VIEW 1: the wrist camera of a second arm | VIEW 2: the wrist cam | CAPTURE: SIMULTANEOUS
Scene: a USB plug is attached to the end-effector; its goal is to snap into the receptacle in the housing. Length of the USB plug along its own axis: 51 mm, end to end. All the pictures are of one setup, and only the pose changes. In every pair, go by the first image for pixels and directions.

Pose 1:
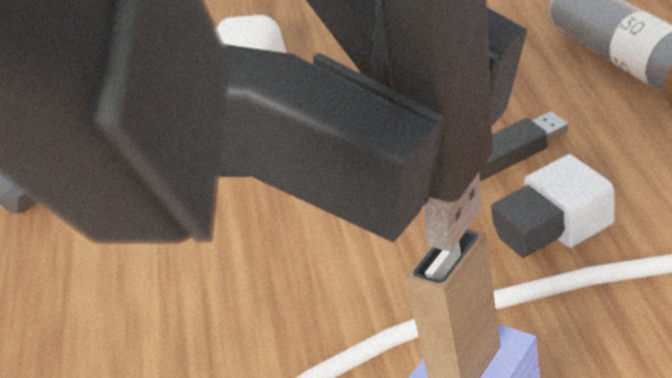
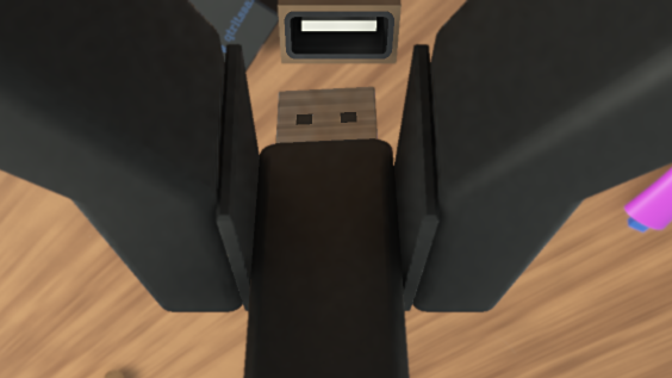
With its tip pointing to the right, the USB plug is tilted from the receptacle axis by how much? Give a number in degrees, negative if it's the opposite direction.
-3

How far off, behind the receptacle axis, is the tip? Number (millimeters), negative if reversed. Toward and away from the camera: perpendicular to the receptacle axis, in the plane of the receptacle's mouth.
-3

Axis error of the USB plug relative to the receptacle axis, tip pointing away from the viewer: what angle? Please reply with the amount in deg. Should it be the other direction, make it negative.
2

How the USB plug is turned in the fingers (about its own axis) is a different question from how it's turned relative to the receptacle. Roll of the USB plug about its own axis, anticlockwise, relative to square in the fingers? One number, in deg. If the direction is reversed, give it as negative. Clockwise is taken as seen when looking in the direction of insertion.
3

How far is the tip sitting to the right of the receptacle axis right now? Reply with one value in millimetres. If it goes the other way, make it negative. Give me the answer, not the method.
2
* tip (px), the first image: [454, 226]
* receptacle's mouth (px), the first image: [446, 254]
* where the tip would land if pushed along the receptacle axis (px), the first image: [461, 265]

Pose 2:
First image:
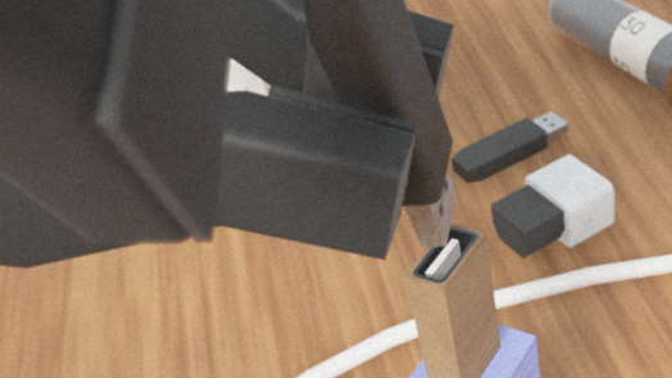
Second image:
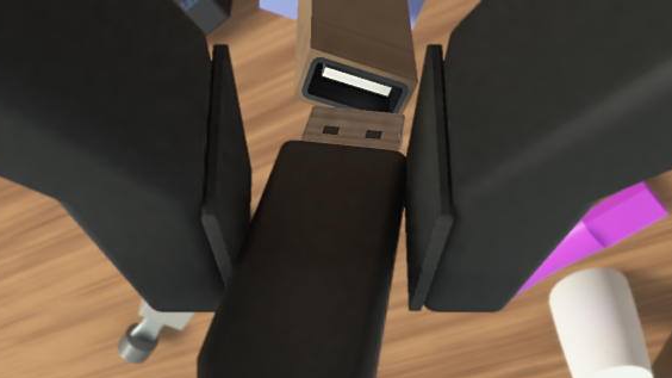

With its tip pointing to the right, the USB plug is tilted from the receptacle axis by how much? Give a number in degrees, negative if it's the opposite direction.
8

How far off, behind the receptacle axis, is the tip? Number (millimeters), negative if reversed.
0

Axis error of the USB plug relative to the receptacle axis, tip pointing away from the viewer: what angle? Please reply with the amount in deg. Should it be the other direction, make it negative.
8

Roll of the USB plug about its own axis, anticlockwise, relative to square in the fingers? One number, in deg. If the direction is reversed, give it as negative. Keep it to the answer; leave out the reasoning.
0

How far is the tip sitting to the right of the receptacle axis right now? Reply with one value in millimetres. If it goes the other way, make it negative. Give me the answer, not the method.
0
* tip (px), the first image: [439, 220]
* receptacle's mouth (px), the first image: [446, 254]
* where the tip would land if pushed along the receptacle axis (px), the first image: [445, 253]

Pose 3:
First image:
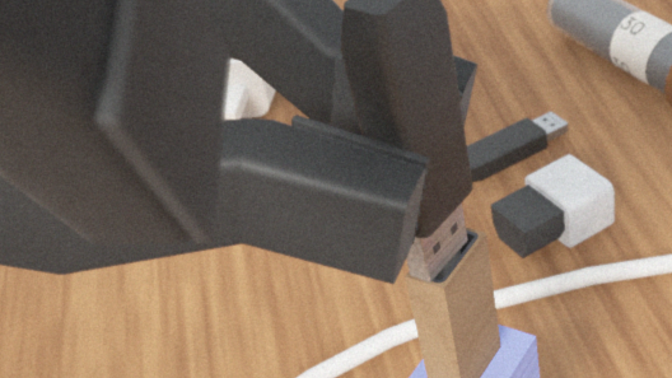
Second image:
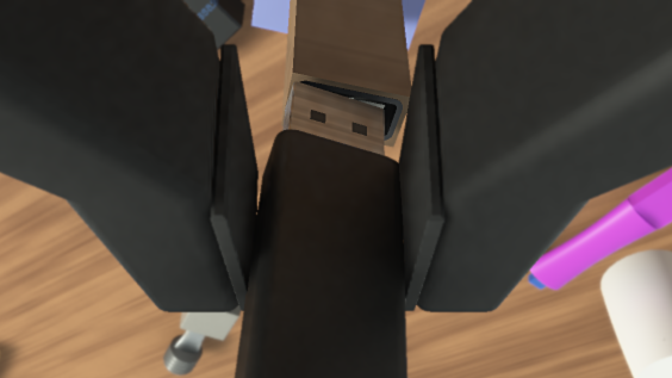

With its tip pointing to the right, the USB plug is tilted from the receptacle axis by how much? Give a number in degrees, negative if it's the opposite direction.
1

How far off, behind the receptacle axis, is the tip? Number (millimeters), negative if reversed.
-1

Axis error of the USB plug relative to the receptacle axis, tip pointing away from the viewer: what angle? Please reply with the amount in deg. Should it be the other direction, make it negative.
2

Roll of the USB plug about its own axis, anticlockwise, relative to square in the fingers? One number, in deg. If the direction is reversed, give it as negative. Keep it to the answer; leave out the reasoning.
-18

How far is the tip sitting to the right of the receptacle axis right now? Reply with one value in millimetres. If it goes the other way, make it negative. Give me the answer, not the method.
-1
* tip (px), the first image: [439, 257]
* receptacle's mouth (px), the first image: [446, 254]
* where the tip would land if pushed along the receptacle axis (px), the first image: [439, 259]

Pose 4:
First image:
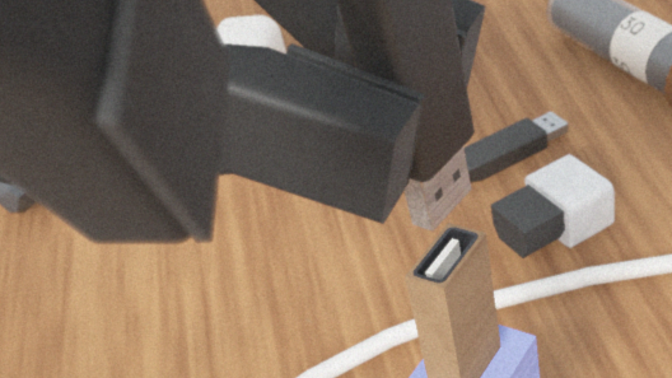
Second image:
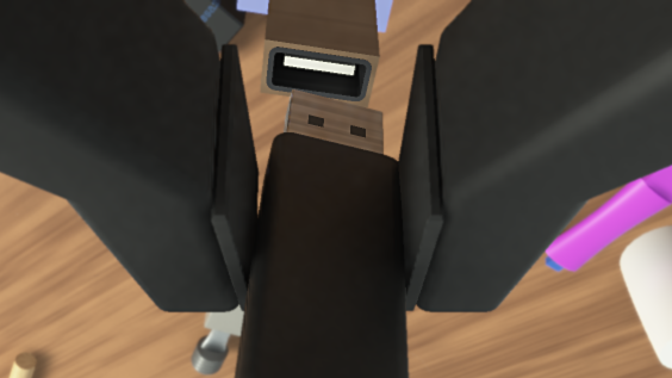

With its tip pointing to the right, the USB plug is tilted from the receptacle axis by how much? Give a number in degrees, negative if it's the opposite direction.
2

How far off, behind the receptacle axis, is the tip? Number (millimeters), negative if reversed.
2

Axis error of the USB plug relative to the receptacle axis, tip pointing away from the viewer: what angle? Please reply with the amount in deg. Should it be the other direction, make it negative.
1

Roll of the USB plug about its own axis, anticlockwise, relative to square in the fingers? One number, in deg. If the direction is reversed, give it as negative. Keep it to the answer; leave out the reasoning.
-14

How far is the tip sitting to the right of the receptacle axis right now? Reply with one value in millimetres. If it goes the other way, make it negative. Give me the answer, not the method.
1
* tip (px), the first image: [442, 207]
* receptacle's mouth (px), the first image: [446, 254]
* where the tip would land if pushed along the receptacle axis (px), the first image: [449, 246]

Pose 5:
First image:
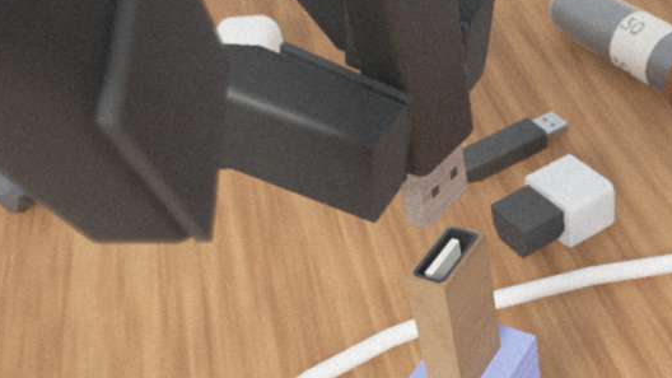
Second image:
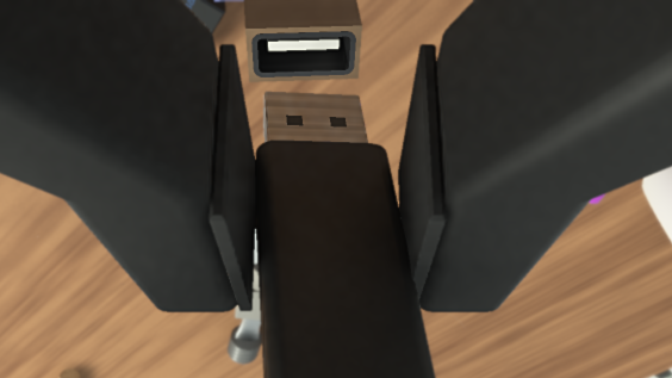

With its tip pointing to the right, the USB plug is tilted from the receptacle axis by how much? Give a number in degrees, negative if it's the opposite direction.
0

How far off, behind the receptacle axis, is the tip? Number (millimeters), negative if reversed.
0

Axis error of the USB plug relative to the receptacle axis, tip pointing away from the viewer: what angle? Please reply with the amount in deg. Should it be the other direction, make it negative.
0

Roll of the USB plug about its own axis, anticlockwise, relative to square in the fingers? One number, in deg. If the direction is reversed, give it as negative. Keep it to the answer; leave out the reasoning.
-7

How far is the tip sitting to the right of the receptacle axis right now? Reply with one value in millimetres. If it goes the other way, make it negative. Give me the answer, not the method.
0
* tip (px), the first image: [438, 205]
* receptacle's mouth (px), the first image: [446, 254]
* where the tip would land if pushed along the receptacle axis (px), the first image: [446, 254]

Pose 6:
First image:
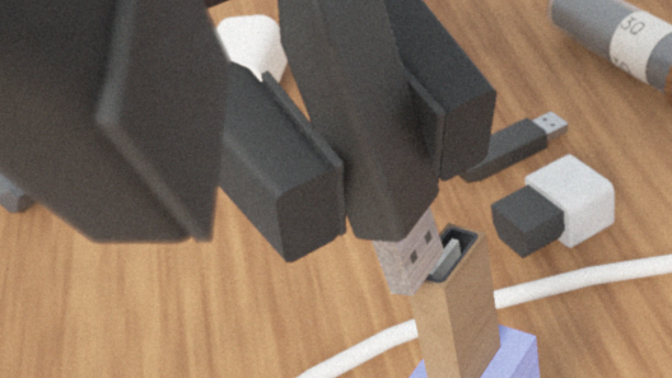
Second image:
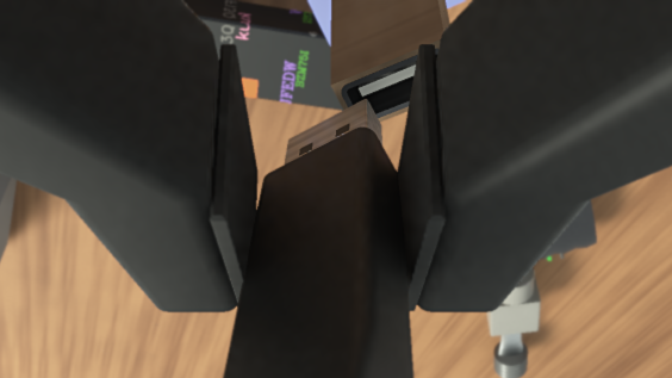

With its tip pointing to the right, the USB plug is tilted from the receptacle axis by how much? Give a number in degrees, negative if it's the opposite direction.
6

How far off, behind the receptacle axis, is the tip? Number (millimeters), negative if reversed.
-8

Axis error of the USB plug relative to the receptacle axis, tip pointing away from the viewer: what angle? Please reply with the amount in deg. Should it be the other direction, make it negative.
-7

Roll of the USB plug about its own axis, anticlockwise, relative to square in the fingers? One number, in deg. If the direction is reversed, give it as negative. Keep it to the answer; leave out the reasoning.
30

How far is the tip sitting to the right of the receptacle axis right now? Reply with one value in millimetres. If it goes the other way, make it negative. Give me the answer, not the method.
-5
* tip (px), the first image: [418, 272]
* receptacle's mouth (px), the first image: [446, 254]
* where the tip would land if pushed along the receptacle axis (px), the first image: [421, 288]
